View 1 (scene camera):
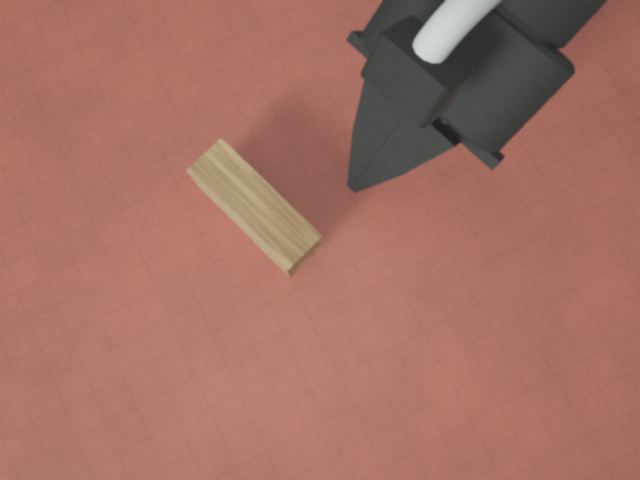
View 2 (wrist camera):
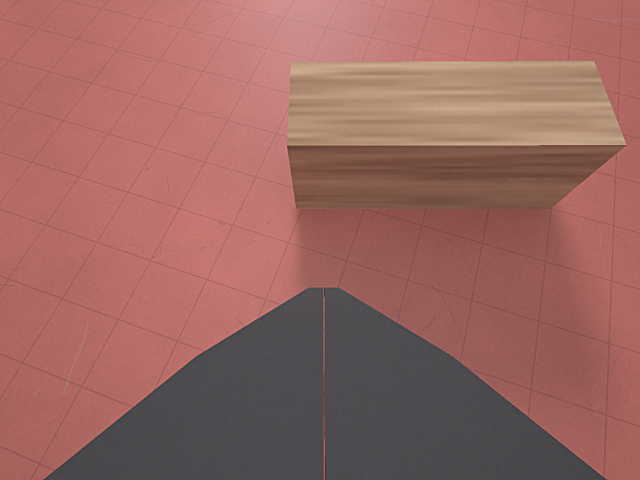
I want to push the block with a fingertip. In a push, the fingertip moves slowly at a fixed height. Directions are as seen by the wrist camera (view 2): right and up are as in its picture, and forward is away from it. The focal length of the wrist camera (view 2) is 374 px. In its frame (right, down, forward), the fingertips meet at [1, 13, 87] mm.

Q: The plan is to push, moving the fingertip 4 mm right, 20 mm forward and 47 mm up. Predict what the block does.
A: It slides, and turns clockwise by about 20° (seen from above).

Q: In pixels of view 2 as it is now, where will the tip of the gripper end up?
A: [337, 119]

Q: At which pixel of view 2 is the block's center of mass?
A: [431, 141]

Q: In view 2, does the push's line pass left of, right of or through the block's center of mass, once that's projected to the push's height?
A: Left of it
